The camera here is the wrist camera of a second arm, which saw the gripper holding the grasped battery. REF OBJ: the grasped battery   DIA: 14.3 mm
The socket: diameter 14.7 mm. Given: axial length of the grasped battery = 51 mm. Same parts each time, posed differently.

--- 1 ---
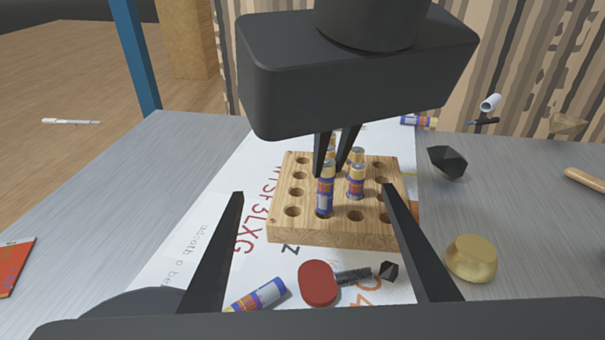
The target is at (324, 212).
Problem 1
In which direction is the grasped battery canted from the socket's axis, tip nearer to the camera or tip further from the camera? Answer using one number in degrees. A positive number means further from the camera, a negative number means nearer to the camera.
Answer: 0
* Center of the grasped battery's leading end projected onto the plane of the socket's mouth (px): (324, 212)
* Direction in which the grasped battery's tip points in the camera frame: [0.00, 0.82, 0.57]

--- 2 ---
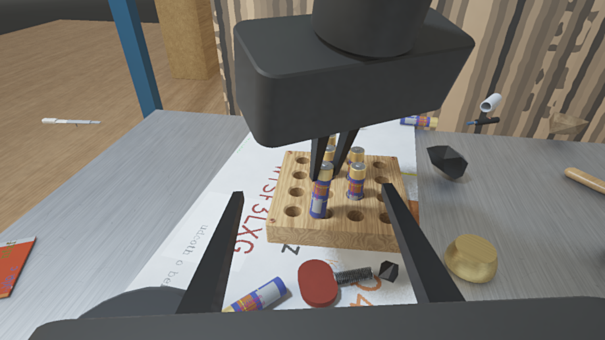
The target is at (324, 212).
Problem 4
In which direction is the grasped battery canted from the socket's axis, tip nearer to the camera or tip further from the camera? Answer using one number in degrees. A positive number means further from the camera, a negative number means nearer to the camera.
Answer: -2
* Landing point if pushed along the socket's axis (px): (317, 214)
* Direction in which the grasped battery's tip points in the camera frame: [-0.10, 0.84, 0.54]

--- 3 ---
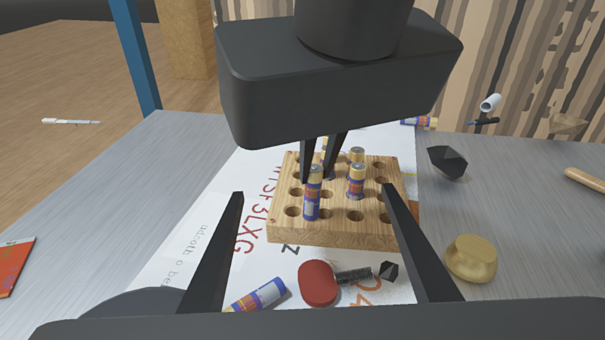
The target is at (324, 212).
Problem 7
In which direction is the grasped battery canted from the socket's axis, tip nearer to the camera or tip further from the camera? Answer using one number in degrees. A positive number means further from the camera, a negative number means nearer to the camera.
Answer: -1
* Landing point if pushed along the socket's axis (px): (310, 216)
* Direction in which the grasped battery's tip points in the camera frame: [-0.05, 0.83, 0.56]

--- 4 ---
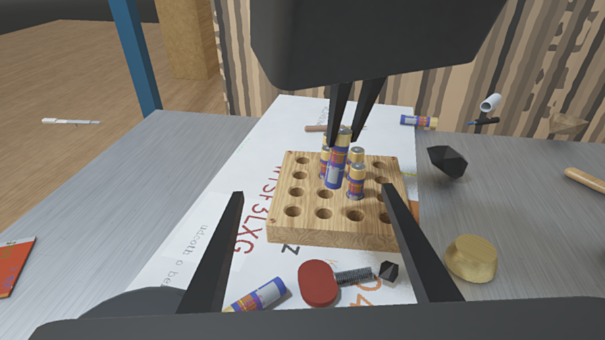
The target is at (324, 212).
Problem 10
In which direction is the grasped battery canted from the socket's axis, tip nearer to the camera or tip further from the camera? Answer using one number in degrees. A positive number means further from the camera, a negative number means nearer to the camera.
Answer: -3
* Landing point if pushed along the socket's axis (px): (331, 213)
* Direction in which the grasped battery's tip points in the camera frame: [-0.10, 0.84, 0.53]

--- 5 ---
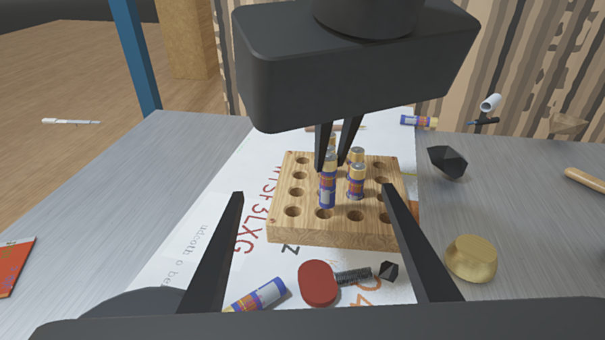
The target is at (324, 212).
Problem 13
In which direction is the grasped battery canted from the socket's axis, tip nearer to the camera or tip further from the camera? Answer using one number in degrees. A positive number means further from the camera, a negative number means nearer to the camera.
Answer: 1
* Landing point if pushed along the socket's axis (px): (326, 211)
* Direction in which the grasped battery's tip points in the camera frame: [0.01, 0.81, 0.59]

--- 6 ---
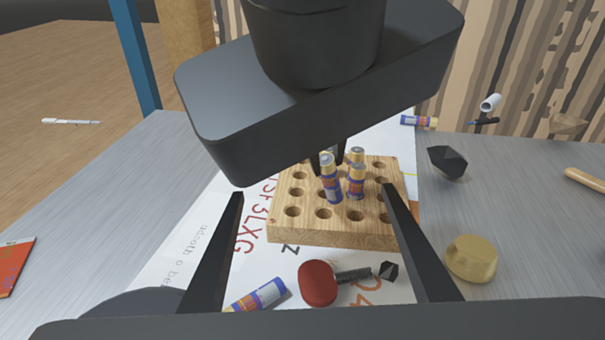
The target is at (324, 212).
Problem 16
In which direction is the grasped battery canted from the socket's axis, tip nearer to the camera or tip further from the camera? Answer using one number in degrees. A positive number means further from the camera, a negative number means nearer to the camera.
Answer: 14
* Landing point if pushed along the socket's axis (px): (334, 210)
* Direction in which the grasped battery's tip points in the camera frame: [0.23, 0.65, 0.72]

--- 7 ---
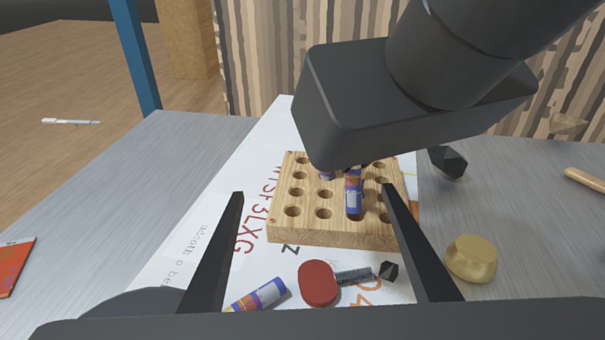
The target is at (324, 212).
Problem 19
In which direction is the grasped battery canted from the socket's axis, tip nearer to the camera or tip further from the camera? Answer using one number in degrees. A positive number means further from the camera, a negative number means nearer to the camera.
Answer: -21
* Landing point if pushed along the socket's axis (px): (353, 213)
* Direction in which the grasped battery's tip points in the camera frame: [0.05, 0.97, 0.24]

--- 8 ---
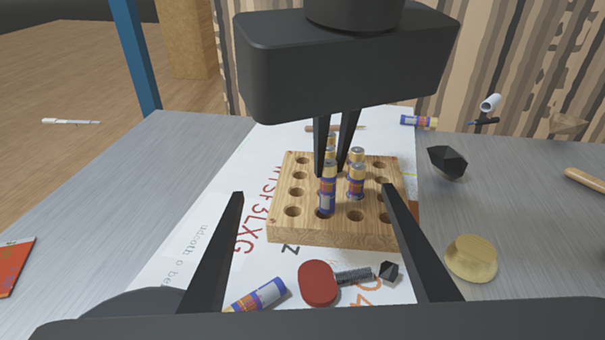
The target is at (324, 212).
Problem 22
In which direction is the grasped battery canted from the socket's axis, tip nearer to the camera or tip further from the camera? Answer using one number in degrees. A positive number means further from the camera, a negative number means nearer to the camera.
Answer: -1
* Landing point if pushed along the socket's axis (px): (327, 209)
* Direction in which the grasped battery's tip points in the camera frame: [0.02, 0.83, 0.56]
